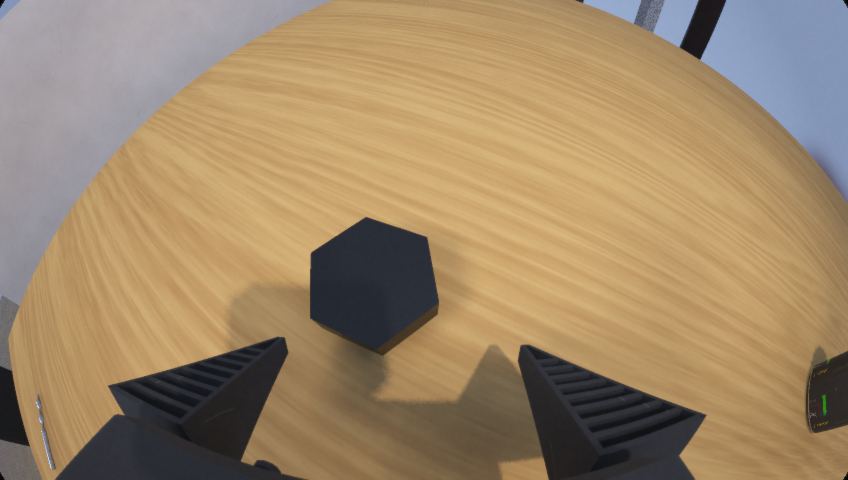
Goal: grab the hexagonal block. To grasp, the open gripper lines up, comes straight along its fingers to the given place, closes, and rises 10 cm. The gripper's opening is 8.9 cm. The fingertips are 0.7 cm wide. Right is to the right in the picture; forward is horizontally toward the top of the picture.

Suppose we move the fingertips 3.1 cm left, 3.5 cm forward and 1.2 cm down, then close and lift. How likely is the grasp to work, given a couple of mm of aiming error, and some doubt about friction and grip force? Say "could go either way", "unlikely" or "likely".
could go either way

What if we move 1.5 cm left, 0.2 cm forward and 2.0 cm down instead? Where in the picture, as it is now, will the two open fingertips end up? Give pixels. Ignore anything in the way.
(277, 345) and (472, 356)

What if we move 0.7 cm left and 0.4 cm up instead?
(267, 341) and (505, 352)

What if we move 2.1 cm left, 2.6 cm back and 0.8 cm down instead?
(245, 400) and (461, 423)

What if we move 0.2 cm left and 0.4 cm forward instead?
(284, 334) and (514, 342)
